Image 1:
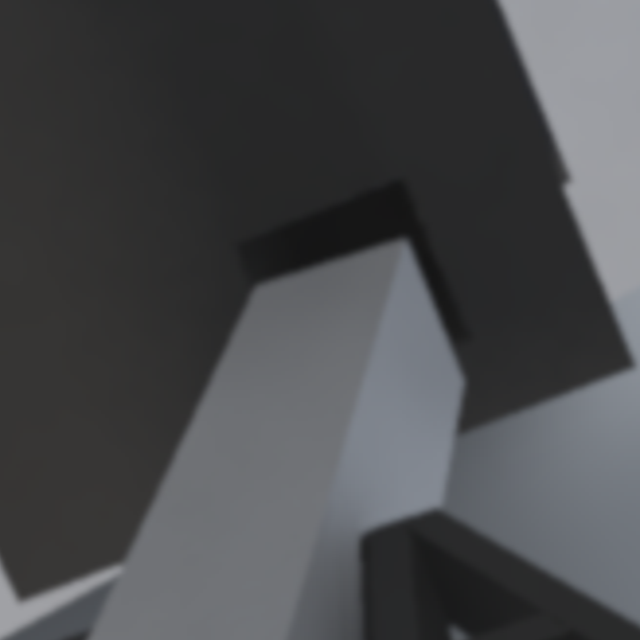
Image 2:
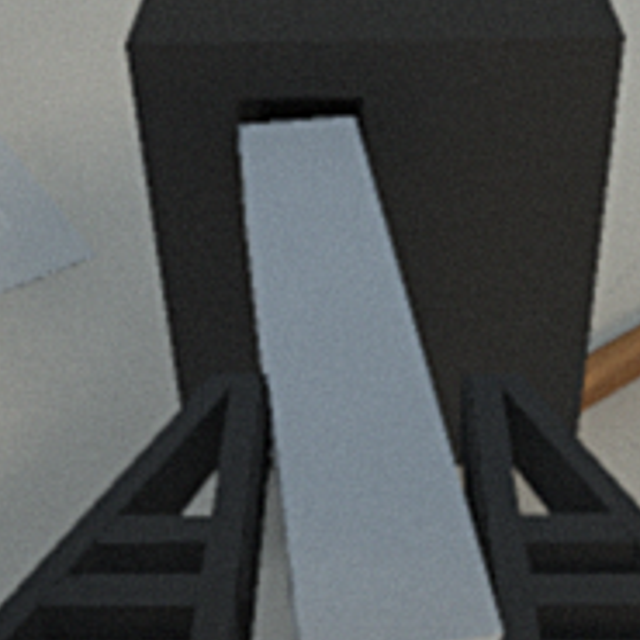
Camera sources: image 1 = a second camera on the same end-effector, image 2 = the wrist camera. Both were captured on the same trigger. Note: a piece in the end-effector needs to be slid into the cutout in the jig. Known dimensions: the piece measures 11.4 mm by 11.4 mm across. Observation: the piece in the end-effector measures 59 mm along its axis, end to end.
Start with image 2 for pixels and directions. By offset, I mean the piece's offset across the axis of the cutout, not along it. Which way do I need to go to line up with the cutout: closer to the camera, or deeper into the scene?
Deeper into the scene.
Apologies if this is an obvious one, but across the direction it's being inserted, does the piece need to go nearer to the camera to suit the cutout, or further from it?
further
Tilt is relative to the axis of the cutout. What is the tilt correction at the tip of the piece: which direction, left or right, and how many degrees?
Right, 9°
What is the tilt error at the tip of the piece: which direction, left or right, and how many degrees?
Left, 9°
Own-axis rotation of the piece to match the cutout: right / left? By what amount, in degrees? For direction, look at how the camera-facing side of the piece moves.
1° left
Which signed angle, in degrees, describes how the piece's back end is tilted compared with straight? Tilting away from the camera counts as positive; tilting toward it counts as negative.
-2°
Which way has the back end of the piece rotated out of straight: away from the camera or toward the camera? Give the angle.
Toward the camera, 2°
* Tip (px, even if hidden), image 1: (360, 331)
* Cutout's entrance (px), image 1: (352, 291)
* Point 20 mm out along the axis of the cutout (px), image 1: (352, 394)
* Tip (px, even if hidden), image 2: (298, 167)
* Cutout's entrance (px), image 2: (301, 152)
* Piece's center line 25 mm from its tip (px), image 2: (329, 329)
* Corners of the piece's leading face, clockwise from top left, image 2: (243, 127), (349, 118), (350, 204), (249, 214)
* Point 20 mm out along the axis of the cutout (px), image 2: (291, 273)
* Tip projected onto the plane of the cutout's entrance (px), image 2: (300, 141)
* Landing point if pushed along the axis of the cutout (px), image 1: (360, 308)
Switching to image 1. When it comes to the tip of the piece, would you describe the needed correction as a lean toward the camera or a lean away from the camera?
Away
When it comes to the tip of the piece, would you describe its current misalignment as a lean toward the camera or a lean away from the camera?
Toward
